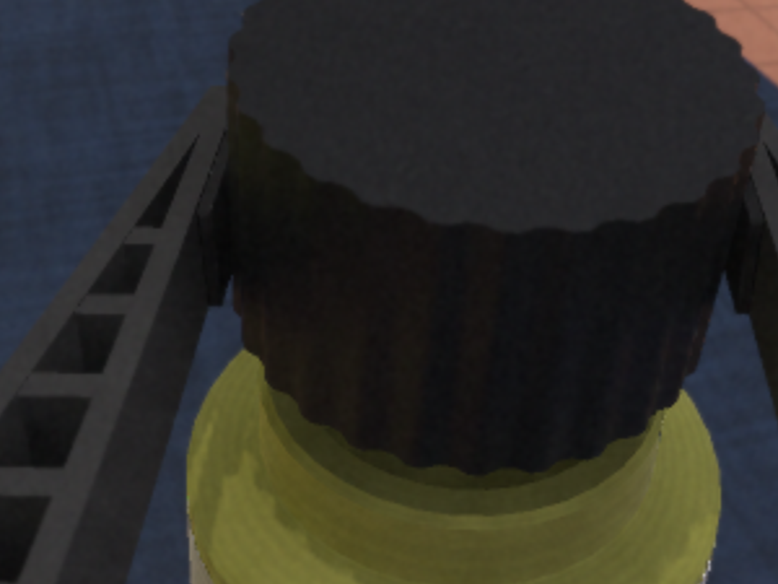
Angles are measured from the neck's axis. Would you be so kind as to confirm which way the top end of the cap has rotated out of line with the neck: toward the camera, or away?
Toward
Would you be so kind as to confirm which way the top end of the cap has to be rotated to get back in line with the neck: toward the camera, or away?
Away
